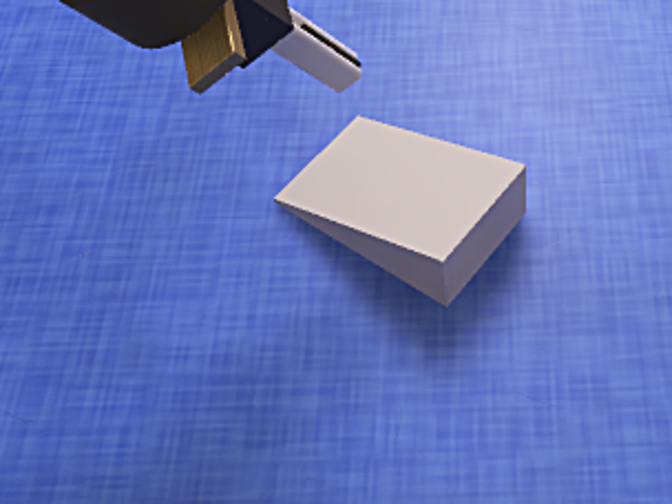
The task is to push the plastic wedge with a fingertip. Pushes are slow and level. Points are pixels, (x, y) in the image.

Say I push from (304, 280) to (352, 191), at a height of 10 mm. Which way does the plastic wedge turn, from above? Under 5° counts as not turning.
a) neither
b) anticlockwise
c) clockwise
c
